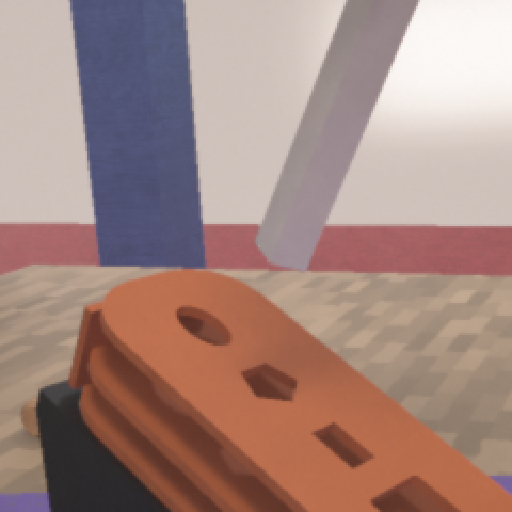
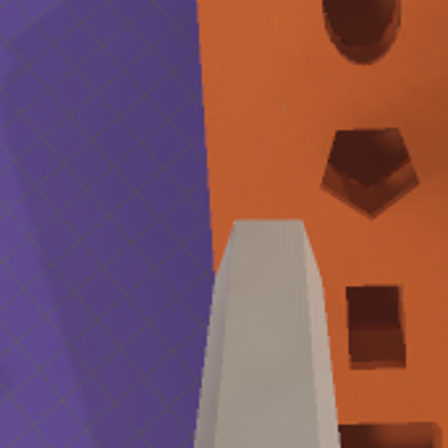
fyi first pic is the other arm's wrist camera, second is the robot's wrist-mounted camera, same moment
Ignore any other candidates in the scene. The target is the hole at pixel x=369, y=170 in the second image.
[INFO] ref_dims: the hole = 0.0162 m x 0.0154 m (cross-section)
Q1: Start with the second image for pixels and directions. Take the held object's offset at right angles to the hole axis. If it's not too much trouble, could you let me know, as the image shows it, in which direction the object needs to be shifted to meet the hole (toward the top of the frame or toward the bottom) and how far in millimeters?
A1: Toward the top of the frame, 1.2 mm

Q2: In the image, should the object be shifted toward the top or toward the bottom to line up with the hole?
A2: Toward the top

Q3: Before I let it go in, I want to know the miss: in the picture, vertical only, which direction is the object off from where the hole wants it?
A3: Down

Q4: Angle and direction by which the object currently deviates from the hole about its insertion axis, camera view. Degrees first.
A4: 4° clockwise

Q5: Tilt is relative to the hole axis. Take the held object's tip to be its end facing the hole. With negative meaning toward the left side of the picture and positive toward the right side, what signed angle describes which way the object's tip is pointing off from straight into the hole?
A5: -2°

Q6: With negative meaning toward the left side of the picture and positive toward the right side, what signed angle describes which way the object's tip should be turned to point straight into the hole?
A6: +2°

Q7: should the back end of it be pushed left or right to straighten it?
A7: left

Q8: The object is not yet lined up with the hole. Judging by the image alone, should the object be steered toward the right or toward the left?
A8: Toward the right
